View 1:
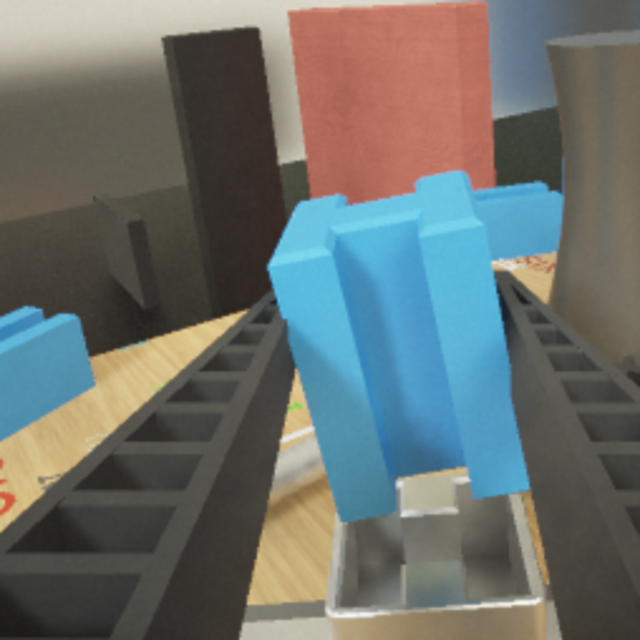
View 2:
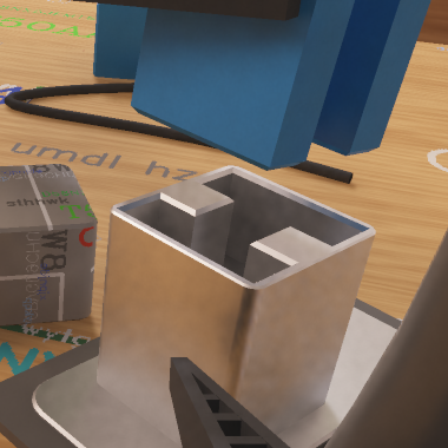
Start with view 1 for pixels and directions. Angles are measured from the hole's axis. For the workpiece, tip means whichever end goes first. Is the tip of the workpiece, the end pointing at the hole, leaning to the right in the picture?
Yes

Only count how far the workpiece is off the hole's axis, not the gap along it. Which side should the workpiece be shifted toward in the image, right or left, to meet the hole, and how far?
Left, 1.6 mm

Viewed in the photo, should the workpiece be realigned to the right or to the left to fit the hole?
Left

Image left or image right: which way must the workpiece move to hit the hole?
Image left
